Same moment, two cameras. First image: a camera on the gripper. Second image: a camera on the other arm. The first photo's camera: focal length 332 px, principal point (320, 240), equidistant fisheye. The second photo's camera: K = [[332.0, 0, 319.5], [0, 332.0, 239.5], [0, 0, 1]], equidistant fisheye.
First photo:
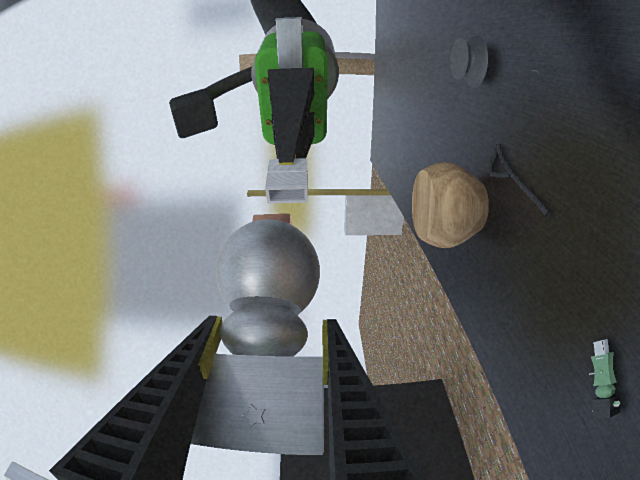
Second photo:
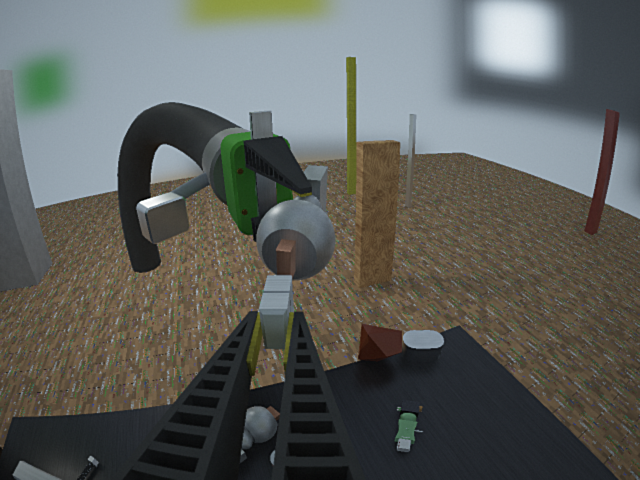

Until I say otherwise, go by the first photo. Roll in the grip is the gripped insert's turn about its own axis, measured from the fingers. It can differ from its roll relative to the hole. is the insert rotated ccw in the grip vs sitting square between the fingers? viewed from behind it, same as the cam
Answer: yes
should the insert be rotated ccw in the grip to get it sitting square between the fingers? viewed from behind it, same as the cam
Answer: no
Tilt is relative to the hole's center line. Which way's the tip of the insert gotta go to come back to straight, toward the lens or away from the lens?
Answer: Away
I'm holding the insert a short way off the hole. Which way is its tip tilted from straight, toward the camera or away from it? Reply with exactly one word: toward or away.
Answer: toward
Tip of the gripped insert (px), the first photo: (272, 218)
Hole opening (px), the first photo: (286, 195)
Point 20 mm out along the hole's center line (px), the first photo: (285, 226)
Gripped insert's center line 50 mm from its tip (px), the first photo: (263, 329)
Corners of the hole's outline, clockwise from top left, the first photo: (268, 190), (304, 189), (304, 200), (270, 201)
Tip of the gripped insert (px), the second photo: (283, 266)
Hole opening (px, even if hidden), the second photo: (281, 295)
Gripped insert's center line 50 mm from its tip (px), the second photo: (304, 221)
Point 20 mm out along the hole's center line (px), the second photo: (285, 271)
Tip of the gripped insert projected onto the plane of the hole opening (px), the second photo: (280, 284)
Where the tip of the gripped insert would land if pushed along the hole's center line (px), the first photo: (275, 195)
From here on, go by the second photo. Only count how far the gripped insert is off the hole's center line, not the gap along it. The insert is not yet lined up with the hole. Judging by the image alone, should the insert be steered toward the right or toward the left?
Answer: Toward the right
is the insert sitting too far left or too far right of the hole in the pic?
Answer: too far left
